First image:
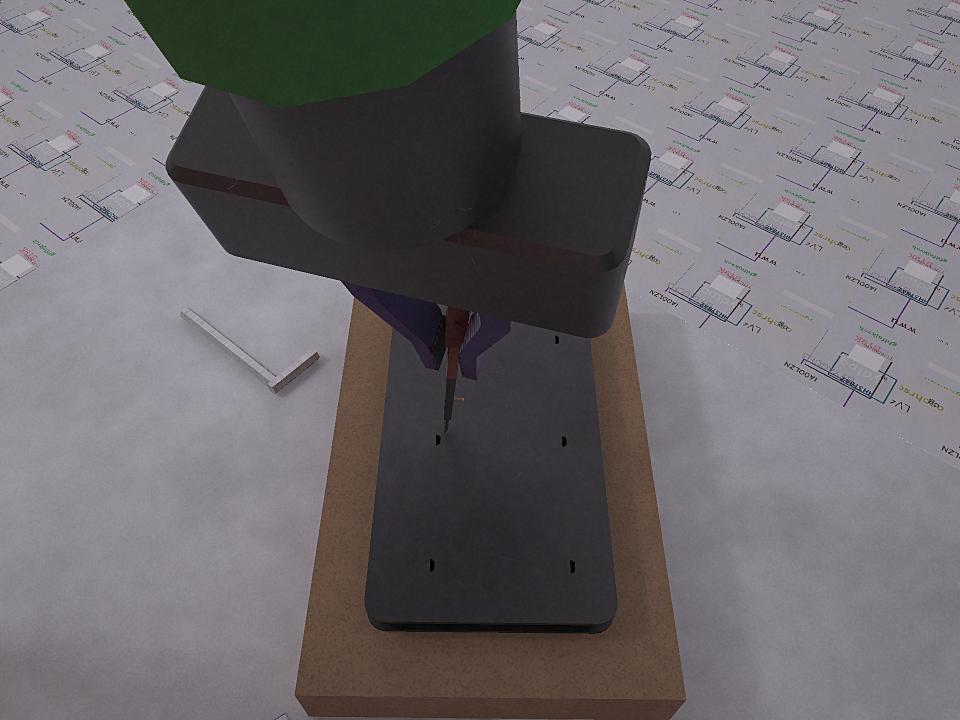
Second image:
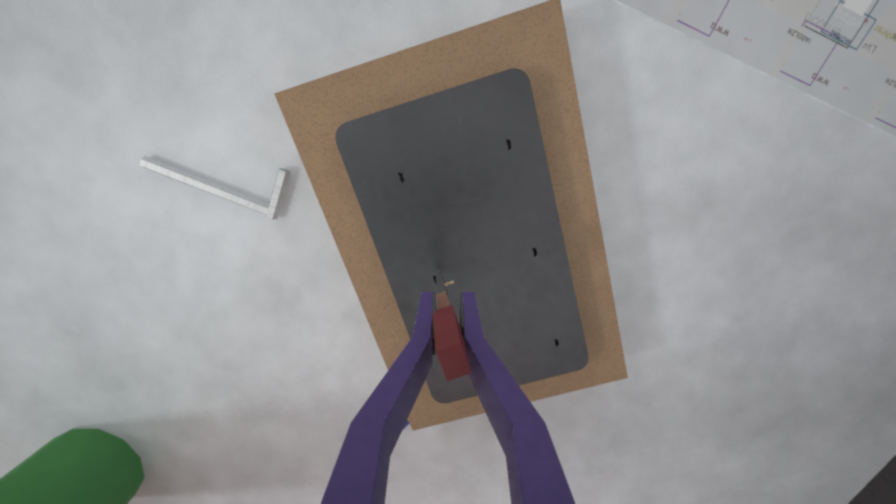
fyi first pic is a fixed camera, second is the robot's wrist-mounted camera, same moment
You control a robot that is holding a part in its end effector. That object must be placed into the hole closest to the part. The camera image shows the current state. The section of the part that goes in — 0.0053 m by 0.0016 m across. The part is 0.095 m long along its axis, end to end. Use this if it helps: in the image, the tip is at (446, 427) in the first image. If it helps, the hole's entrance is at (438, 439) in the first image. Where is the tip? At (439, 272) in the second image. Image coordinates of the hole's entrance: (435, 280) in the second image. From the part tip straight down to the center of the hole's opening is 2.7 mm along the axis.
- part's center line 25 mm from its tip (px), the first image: (449, 395)
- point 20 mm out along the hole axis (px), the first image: (436, 415)
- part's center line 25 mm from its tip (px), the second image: (441, 287)
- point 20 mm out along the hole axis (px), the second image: (434, 294)
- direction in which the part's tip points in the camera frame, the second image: [-0.07, -0.25, 0.97]
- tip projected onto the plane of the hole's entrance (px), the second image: (439, 270)
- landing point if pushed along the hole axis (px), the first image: (446, 431)

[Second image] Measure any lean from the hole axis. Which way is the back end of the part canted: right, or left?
It's canted right.

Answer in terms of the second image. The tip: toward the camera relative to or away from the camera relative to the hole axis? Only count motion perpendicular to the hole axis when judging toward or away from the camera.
toward

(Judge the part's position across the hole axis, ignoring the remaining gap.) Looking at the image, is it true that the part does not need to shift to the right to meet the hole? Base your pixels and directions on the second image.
Yes

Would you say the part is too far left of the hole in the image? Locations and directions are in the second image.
No

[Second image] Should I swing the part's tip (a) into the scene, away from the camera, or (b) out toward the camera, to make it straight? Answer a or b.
b

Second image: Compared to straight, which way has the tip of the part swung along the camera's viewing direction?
Away from the camera
